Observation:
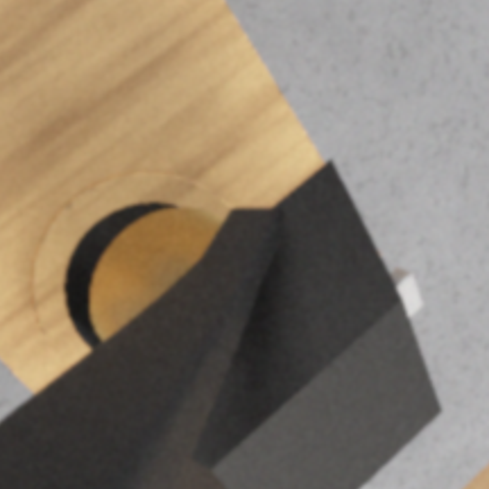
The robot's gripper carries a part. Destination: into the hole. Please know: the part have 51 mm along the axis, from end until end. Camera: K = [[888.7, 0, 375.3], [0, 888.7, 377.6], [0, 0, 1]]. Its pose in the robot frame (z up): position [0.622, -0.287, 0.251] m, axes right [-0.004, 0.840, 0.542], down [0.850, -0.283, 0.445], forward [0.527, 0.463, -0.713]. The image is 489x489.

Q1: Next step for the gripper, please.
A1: Tilt the part's tail end 16° to the left and 17° toward the top of the picture, pivoting on its leading end. Shift the part 4.3 mm toward the bottom of the picture. Then push it straight in.

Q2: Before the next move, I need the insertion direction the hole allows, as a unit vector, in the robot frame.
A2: [0.19, 0.10, -0.98]

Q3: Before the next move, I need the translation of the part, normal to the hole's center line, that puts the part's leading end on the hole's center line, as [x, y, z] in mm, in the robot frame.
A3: [4.3, 0.3, 0.9]

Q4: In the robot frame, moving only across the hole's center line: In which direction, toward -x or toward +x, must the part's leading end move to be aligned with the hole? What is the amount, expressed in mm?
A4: +x, 4.3 mm
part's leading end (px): (165, 282)
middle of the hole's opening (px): (154, 288)
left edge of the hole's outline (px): (64, 298)
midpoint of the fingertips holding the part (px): (279, 366)
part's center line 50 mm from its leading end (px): (338, 434)
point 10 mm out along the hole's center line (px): (166, 300)
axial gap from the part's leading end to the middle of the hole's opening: 13.4 mm
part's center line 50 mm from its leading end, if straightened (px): (258, 360)
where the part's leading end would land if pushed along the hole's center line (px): (148, 267)
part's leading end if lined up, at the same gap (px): (171, 304)
